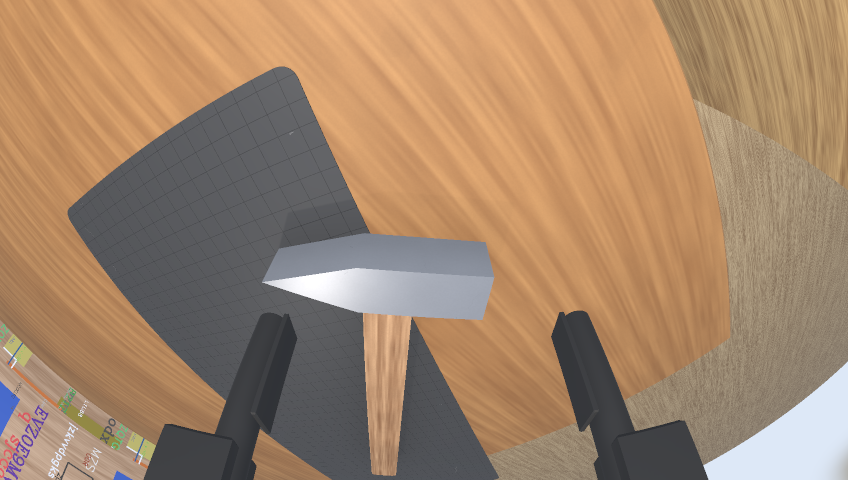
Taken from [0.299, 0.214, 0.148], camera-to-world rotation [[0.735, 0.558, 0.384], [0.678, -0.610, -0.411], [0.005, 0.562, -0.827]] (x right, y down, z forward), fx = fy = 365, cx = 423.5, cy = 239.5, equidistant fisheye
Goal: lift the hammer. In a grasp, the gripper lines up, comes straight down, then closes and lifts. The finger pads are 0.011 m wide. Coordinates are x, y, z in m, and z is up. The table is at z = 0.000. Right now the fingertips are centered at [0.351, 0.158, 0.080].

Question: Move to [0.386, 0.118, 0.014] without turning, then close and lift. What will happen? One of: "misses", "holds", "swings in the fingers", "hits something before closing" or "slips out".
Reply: holds
